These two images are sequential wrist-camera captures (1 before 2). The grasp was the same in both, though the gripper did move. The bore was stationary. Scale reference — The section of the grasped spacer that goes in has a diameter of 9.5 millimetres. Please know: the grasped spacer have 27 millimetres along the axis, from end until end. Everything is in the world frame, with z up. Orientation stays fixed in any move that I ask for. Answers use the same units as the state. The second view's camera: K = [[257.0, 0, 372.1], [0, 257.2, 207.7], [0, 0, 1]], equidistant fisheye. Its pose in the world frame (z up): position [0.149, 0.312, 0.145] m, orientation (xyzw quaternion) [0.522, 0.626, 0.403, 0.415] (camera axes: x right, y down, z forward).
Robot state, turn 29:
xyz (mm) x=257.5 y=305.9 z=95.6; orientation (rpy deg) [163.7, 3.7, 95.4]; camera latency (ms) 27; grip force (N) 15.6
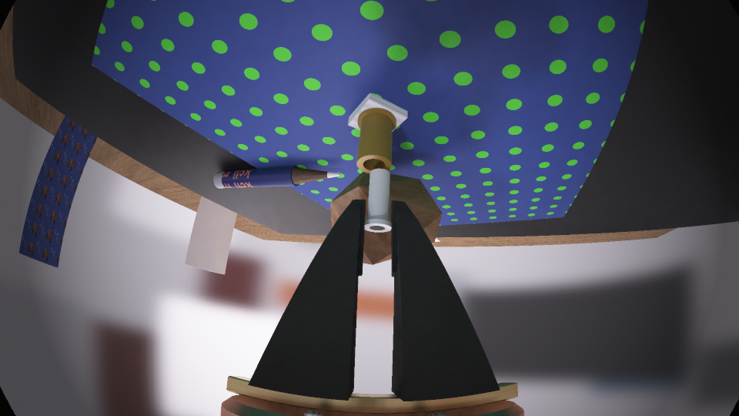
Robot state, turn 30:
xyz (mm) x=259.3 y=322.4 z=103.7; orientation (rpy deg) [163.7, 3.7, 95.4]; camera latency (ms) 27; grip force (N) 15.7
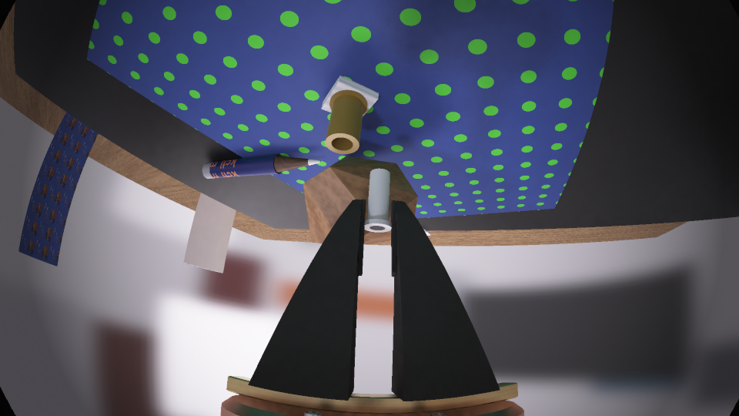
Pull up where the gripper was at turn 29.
x=257.5 y=305.9 z=95.6
